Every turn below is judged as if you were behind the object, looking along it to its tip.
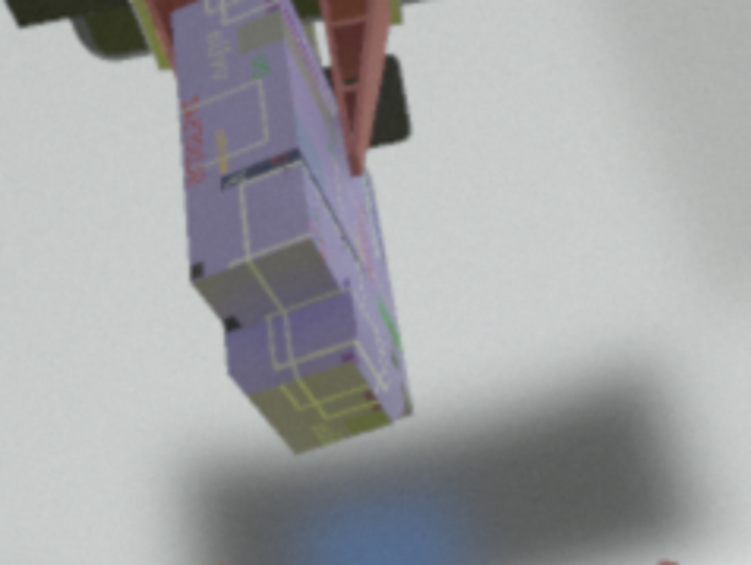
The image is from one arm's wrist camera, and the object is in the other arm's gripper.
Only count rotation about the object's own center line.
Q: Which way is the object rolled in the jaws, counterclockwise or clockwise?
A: Clockwise
